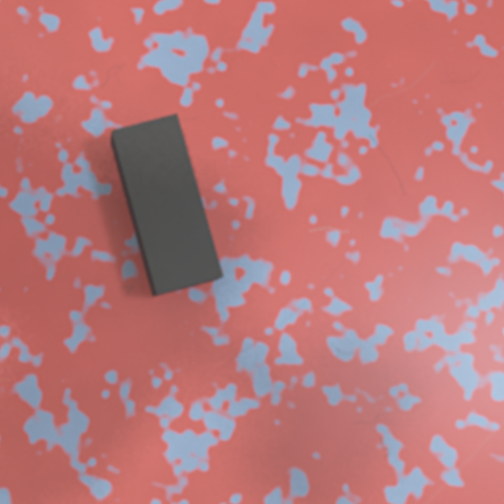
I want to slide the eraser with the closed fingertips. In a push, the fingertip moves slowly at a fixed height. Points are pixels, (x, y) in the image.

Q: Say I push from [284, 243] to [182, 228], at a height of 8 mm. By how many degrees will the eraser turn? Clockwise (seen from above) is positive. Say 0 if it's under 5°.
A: 30
